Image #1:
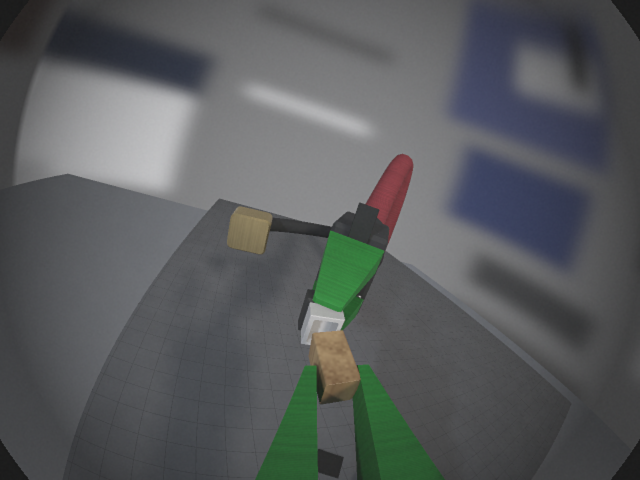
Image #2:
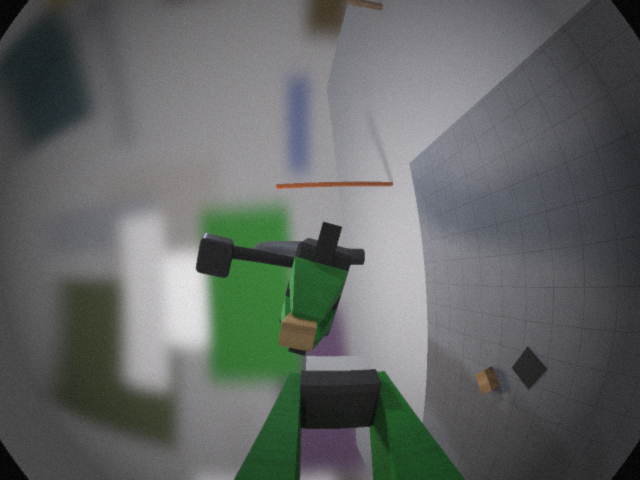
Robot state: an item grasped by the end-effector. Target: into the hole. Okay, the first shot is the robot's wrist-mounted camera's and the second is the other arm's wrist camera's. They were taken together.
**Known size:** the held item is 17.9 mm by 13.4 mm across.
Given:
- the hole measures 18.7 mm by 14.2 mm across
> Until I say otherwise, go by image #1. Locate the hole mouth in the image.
(322, 333)

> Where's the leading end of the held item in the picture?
(325, 344)

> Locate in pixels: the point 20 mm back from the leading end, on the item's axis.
(336, 383)

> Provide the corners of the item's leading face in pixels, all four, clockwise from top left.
(312, 332), (343, 329), (336, 354), (308, 357)

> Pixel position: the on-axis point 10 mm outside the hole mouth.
(323, 346)

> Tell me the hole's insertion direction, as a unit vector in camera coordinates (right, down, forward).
[-0.07, -0.39, 0.92]

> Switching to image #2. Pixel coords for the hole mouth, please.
(334, 374)

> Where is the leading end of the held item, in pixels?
(296, 337)

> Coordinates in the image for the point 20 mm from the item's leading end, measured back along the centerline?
(300, 327)

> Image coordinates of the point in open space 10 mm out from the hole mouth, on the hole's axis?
(333, 362)

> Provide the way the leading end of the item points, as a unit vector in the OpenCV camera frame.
[-0.02, -0.11, -0.99]

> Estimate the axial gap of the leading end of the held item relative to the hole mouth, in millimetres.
25.1 mm

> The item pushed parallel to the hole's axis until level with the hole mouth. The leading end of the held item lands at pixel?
(292, 362)

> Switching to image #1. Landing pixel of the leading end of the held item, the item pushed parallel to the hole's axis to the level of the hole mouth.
(321, 308)

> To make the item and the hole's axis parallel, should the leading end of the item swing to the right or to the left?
Right

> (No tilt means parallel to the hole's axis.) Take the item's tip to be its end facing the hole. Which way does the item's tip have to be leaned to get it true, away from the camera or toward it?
Away

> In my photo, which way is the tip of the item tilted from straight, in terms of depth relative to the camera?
Toward the camera

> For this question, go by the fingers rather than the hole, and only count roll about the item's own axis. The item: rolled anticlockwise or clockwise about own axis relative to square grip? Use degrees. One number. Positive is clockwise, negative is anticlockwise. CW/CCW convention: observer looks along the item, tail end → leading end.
6

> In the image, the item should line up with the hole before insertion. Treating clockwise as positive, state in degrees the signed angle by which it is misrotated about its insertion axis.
-9°

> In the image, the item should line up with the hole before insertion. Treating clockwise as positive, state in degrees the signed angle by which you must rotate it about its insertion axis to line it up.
+9°

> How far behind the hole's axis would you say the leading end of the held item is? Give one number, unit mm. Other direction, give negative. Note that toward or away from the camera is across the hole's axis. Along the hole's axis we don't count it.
-18.6

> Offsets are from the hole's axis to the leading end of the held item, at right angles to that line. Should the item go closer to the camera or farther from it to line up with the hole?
Farther

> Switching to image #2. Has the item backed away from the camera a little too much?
No

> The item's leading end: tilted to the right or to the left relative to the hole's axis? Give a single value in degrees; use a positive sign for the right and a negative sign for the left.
-3

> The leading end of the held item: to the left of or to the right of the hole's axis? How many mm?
Left, 17.7 mm

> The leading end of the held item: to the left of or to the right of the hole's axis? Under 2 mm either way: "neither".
Left
